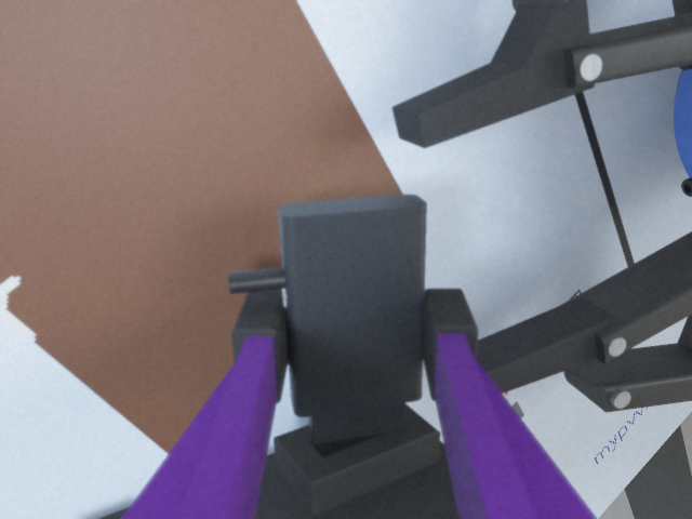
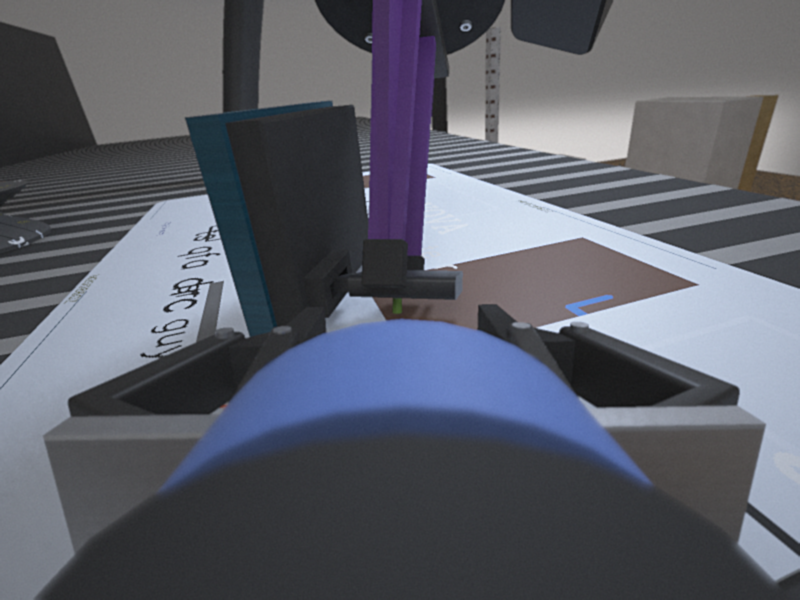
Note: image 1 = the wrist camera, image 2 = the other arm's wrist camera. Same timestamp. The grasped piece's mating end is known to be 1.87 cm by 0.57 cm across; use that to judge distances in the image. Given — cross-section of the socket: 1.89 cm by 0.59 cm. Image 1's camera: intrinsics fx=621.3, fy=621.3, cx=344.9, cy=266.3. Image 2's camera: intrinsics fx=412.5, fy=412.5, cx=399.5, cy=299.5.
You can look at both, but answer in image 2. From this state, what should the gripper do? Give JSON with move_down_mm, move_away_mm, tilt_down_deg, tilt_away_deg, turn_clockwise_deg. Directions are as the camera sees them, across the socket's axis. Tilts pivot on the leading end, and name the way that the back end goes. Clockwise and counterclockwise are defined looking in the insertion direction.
{"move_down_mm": 0.0, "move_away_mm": 0.0, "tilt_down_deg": 0, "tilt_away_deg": 0, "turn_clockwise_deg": -18}
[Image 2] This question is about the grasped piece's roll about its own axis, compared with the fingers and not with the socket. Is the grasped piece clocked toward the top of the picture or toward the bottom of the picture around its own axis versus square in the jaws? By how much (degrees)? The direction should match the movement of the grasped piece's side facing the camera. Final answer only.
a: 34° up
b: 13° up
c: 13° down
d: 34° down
c
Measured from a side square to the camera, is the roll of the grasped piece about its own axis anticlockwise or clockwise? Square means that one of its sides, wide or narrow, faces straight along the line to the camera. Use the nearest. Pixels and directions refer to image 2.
Anticlockwise
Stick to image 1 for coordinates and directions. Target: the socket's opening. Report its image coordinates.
(356, 433)
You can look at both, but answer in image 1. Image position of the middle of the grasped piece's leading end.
(356, 428)
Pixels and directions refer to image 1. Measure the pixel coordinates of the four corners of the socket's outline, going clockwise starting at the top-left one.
(308, 441), (387, 411), (403, 425), (322, 457)
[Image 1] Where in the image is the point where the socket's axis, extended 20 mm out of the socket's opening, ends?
(355, 346)
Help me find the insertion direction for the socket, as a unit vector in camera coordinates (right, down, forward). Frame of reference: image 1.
[0.02, 0.93, 0.37]
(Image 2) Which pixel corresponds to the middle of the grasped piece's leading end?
(342, 282)
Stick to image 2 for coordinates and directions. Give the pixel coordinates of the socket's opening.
(339, 282)
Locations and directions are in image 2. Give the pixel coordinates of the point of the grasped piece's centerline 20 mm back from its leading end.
(390, 283)
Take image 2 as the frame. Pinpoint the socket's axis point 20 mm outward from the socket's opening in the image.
(387, 283)
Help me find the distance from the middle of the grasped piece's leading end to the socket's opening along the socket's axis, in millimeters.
1
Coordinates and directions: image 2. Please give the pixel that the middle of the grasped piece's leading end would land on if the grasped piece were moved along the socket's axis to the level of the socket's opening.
(339, 282)
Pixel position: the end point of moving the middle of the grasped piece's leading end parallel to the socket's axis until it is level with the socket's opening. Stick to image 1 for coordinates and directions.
(357, 433)
